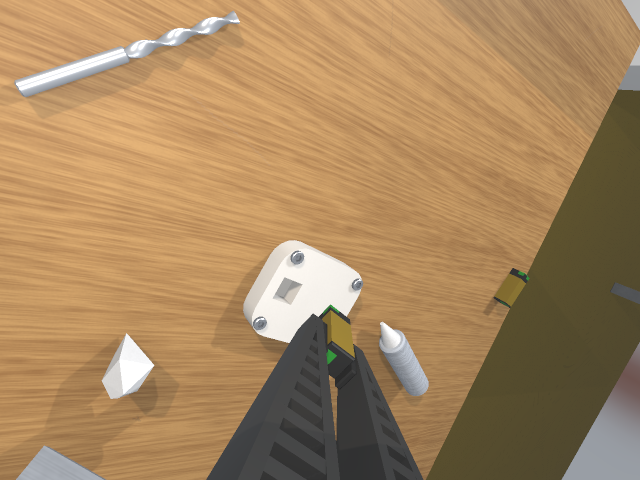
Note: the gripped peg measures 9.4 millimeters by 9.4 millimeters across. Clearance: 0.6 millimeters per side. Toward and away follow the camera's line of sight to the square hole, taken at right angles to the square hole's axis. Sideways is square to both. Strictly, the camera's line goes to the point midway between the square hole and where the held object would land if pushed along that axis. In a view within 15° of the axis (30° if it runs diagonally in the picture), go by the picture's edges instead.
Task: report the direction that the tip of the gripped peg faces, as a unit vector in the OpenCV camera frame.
[0.01, -0.31, 0.95]

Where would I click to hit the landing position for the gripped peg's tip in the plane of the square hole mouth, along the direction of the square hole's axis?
x=291, y=282

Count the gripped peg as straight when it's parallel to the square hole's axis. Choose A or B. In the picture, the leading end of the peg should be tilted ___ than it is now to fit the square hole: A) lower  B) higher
A

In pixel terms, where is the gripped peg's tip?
x=331, y=319

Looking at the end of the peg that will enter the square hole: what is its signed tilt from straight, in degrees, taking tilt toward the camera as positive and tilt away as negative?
-24.2°

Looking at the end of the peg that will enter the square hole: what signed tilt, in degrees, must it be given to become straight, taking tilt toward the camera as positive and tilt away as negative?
24.2°

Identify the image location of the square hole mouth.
x=287, y=291

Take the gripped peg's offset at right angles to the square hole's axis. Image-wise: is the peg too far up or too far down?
Too far up

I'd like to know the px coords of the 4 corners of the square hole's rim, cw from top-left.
x=284, y=277, x=302, y=284, x=290, y=304, x=272, y=298

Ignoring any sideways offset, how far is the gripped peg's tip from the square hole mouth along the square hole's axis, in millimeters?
32.1 mm

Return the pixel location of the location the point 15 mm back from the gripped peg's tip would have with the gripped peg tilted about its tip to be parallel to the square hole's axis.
x=355, y=342

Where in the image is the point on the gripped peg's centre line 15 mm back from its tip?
x=332, y=342
